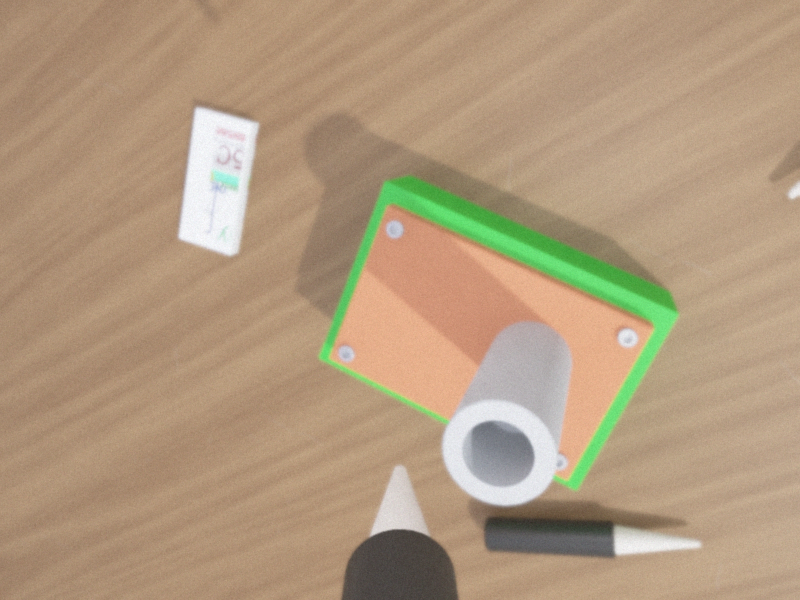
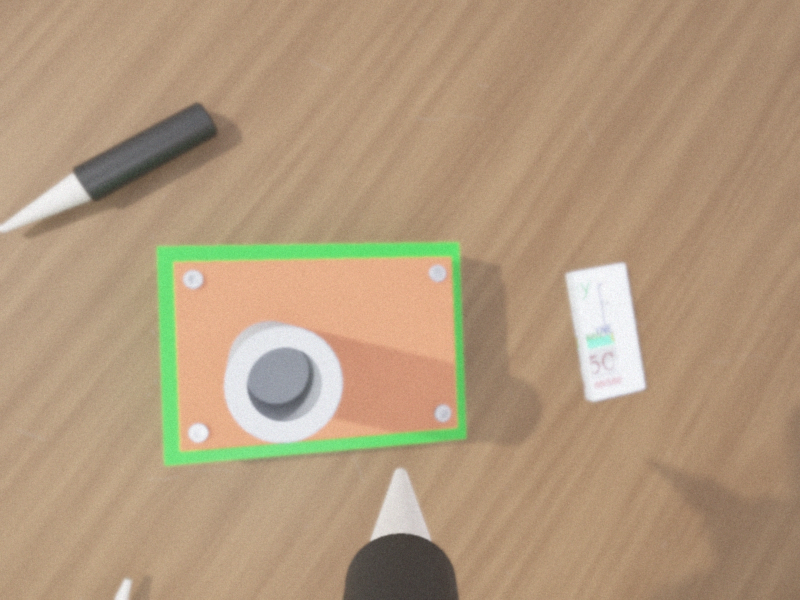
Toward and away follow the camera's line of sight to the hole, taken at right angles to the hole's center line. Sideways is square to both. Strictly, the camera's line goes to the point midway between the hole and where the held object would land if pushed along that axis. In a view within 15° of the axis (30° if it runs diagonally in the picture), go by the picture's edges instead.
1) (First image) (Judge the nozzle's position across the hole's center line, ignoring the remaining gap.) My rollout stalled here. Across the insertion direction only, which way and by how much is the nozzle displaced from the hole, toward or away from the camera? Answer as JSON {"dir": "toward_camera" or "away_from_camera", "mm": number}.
{"dir": "toward_camera", "mm": 11.3}
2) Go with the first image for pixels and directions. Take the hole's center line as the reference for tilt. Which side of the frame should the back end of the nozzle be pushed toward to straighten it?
Left
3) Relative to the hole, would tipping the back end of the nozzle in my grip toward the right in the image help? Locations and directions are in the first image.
No
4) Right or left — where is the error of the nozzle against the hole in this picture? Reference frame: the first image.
Left
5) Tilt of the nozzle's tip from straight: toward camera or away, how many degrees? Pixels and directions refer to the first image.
Away, 10°
